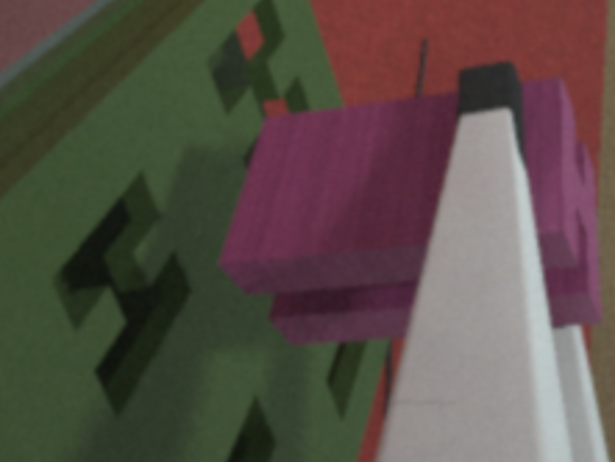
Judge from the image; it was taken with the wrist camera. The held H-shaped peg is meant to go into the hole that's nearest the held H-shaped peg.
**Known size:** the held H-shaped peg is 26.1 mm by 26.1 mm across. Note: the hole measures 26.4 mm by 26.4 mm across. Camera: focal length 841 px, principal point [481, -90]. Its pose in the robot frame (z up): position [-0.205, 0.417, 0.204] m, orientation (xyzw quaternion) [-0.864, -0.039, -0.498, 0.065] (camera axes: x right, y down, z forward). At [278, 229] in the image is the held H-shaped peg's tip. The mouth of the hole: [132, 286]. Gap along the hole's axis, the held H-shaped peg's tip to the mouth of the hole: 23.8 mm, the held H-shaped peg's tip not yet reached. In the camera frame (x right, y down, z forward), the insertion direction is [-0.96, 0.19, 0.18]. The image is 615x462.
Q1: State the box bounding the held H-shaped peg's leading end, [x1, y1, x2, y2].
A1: [219, 128, 323, 337]
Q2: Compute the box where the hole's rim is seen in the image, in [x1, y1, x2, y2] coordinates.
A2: [54, 180, 193, 403]
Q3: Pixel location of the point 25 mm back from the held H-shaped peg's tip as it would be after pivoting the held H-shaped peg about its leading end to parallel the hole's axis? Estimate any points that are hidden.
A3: [420, 210]
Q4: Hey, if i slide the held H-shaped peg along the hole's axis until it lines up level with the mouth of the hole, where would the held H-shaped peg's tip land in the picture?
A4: [151, 246]
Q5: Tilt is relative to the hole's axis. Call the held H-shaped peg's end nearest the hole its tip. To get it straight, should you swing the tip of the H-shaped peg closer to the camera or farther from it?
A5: closer
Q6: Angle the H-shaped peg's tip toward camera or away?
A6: toward
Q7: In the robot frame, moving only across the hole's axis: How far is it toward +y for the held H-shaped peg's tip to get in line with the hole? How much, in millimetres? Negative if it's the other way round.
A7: -4.8
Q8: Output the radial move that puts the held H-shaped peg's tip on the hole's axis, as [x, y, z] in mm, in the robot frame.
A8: [-5.6, -4.8, 2.7]
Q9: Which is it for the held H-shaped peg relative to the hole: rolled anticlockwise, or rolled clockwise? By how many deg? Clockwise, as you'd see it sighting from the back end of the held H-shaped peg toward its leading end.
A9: 20.6 deg anticlockwise
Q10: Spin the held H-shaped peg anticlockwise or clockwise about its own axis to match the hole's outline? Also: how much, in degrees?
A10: 20.6 deg clockwise
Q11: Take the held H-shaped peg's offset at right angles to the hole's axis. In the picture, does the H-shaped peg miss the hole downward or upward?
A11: It misses upward in the picture.
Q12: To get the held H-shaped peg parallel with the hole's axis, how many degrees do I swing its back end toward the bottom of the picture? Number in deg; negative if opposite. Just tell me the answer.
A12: -1.5
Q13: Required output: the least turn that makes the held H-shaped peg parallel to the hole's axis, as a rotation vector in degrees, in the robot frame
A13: [-1, 2, 0]
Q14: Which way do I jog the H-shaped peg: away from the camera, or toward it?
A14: toward
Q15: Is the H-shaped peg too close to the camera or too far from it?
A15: Too far
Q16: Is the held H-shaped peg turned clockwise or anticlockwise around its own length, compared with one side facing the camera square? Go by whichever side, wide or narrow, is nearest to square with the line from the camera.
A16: Clockwise
